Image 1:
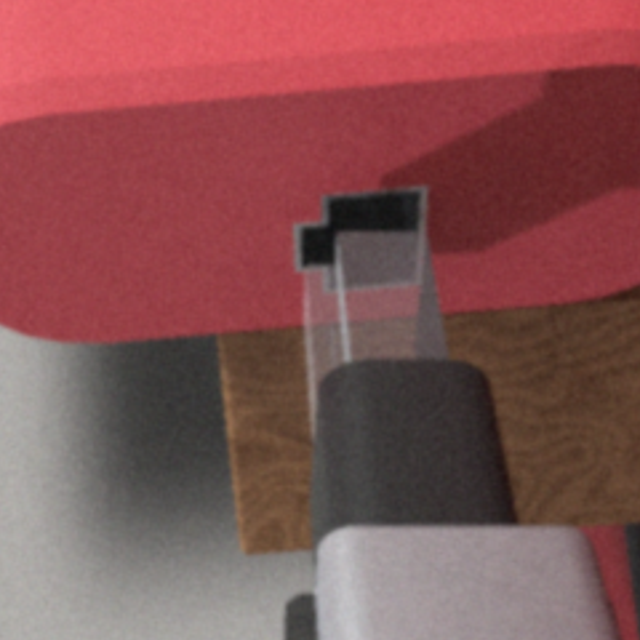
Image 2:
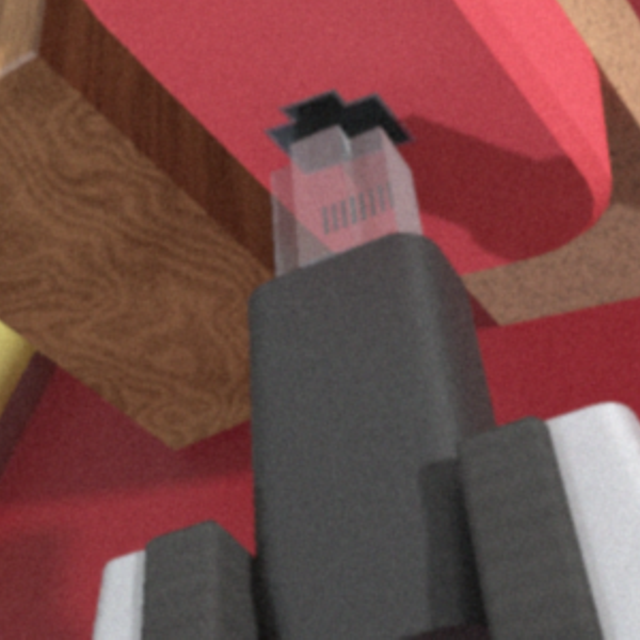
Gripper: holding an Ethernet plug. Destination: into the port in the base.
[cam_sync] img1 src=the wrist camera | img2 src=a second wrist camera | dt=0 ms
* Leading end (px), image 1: (376, 286)
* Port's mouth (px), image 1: (373, 241)
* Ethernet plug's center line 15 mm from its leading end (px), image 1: (396, 441)
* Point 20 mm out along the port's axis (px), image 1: (410, 473)
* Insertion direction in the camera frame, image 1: [-0.06, -0.73, 0.68]
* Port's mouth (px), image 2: (339, 135)
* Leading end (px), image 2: (340, 169)
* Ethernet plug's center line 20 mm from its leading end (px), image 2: (361, 342)
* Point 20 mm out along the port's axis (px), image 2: (324, 314)
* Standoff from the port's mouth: 4.7 mm
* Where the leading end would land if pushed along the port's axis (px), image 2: (343, 131)
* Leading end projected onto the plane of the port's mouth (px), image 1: (368, 237)

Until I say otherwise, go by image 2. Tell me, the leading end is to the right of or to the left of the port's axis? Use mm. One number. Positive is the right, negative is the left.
0.4

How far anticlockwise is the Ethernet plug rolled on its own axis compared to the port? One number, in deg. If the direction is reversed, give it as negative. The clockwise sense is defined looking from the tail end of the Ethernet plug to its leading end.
-4

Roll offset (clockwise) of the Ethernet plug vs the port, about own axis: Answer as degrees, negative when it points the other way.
4

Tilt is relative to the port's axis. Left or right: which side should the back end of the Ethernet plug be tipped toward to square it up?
Left

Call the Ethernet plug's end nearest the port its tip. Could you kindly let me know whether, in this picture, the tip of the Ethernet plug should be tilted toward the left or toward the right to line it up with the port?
The tip should be tilted toward the right.

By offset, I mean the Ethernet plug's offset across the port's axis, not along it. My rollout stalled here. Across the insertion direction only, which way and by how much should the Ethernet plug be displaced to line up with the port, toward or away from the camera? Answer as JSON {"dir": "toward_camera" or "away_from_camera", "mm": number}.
{"dir": "away_from_camera", "mm": 0.7}

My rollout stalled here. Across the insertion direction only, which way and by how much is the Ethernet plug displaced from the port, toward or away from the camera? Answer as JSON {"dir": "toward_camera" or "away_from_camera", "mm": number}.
{"dir": "toward_camera", "mm": 0.7}

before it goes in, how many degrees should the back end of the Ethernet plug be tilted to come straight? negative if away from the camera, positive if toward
-8°

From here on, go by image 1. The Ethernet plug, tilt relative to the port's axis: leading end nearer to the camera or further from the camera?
Further

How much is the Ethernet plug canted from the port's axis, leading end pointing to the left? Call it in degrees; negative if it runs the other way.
-1
